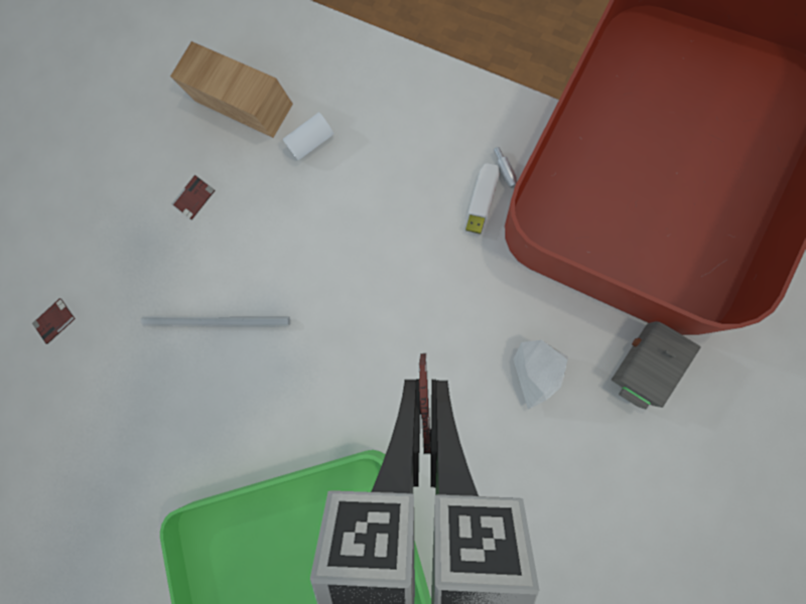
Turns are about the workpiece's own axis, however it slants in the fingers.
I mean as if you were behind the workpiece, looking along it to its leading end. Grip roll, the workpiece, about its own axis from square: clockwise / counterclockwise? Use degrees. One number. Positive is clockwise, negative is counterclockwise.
-4
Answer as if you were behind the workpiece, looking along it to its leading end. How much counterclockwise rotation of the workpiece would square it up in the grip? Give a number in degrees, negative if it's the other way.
-4
